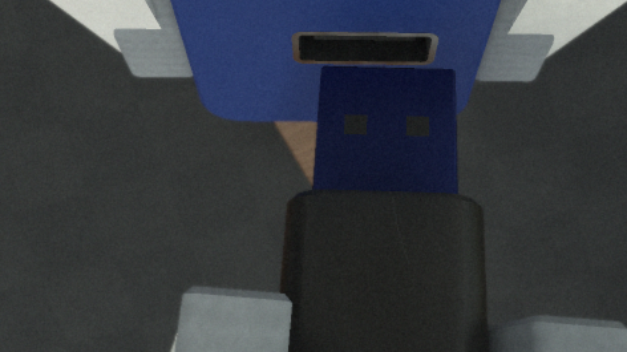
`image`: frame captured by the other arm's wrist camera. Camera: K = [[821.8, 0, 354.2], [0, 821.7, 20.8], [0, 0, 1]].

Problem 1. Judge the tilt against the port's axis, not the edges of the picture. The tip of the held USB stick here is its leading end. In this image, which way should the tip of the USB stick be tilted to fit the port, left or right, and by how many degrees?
Left, 2 degrees
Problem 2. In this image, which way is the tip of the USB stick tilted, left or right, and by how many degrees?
Right, 2 degrees
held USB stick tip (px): (387, 77)
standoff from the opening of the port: 3.8 mm
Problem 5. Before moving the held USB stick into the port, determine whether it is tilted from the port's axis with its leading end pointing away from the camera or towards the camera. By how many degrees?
towards, 1°
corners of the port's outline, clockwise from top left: (298, 34), (432, 36), (427, 61), (299, 60)
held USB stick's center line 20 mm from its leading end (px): (382, 304)
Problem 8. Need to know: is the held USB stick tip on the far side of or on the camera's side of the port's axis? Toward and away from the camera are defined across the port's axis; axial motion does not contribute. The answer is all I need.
camera's side
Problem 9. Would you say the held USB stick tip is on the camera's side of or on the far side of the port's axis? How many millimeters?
camera's side, 1.2 mm
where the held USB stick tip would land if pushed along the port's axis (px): (387, 41)
